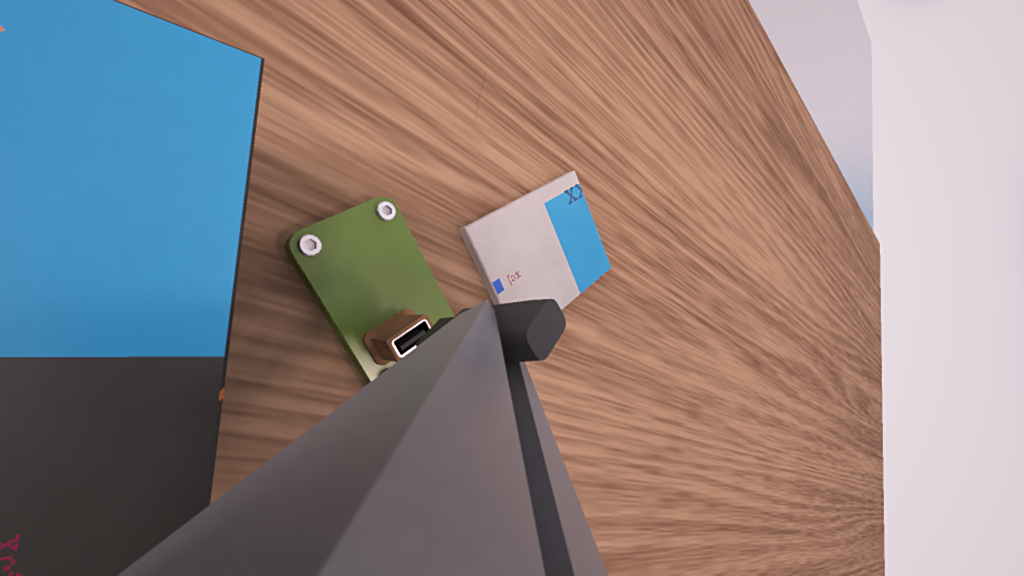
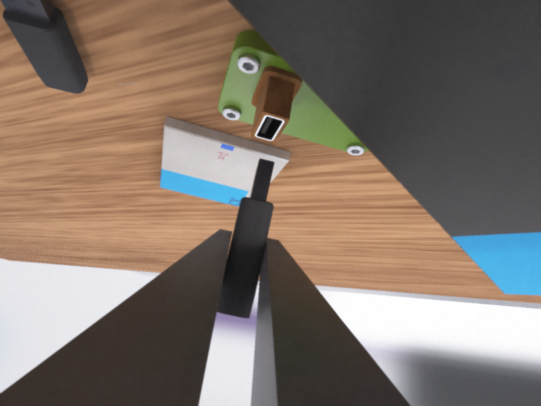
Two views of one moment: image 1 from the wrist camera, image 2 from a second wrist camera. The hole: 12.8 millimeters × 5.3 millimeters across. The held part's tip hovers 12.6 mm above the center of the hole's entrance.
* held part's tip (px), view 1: (431, 336)
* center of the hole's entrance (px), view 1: (413, 337)
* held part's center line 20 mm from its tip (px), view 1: (477, 333)
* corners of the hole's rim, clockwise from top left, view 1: (392, 342), (424, 320), (432, 333), (400, 356)
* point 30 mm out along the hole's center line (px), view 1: (464, 341)
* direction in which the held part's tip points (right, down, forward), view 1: [-0.74, 0.13, 0.66]
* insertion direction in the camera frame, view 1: [-0.64, 0.07, 0.76]
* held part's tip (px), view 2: (265, 165)
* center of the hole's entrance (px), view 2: (269, 128)
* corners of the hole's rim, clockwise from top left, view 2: (266, 115), (283, 120), (271, 140), (255, 135)
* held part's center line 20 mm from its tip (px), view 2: (250, 230)
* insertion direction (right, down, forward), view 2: [0.15, -0.93, 0.35]
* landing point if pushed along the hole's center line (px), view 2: (271, 129)
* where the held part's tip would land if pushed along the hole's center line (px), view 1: (412, 335)
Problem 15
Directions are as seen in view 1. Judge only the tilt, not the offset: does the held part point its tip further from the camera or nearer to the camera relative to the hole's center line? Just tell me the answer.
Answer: nearer
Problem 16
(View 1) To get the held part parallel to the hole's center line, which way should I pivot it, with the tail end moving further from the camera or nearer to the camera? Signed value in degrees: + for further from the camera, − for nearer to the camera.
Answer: -8
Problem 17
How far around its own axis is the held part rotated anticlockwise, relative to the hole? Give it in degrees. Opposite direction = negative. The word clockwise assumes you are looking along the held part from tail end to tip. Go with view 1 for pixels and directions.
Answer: 8
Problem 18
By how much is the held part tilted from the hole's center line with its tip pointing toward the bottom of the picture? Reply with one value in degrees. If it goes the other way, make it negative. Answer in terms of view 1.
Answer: 5
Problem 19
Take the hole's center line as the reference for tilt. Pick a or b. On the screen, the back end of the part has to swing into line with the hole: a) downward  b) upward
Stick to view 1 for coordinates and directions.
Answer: a
